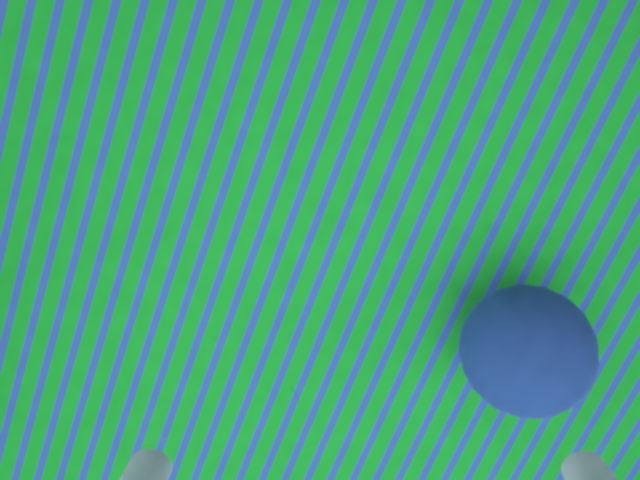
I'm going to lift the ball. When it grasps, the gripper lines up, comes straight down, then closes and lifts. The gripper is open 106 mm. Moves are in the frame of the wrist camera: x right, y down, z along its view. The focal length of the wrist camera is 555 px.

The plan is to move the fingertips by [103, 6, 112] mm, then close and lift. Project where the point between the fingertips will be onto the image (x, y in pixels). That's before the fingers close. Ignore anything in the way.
[562, 382]

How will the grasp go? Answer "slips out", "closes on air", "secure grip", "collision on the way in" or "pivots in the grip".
closes on air

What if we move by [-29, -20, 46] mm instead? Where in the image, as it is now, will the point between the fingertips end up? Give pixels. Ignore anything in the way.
[274, 358]
